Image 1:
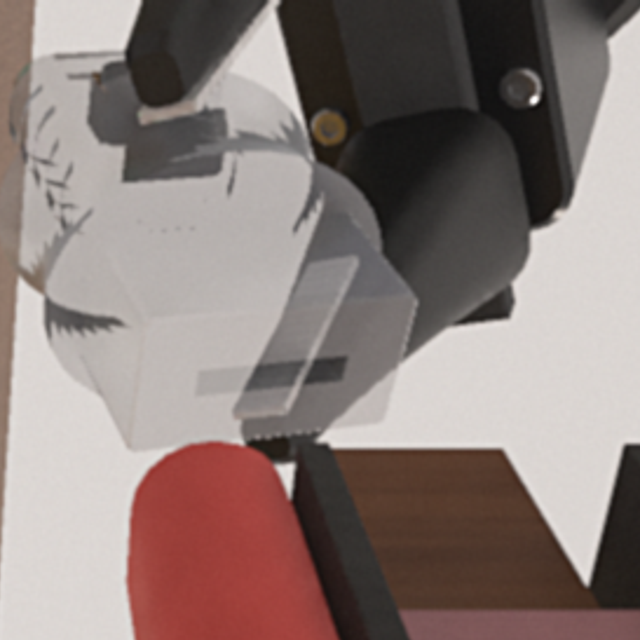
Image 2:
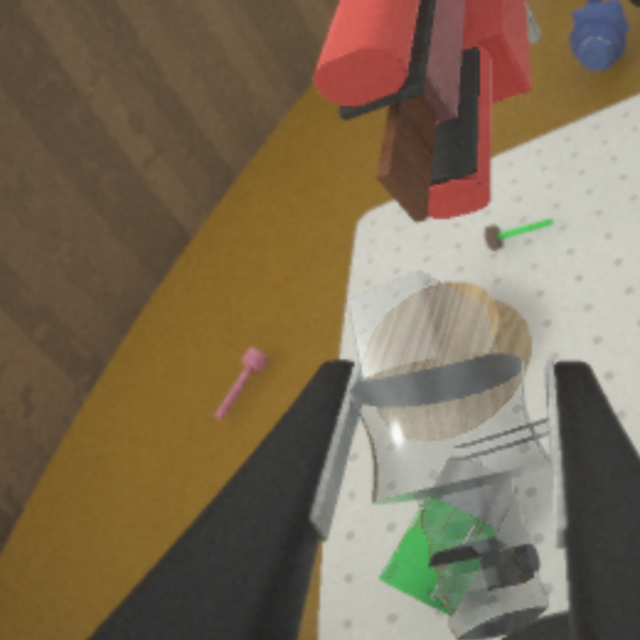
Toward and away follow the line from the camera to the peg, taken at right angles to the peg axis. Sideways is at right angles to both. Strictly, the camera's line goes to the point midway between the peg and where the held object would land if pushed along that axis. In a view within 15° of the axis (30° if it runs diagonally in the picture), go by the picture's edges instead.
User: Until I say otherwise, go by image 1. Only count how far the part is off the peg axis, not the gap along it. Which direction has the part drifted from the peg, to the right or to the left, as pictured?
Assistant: It has drifted to the left.
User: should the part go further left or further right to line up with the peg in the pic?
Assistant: further right
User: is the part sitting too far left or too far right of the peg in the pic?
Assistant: too far left
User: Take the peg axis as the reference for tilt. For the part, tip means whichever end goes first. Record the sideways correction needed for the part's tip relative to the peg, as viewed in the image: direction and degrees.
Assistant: Left, 7°
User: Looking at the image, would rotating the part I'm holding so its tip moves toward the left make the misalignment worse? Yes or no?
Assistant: No
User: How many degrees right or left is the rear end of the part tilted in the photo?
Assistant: 7° left.
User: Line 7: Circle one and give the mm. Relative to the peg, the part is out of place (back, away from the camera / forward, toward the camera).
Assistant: Forward, toward the camera, 4.1 mm
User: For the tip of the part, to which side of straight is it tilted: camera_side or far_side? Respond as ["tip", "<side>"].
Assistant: ["tip", "far_side"]
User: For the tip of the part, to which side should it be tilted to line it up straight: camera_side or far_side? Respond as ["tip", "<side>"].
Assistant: ["tip", "camera_side"]
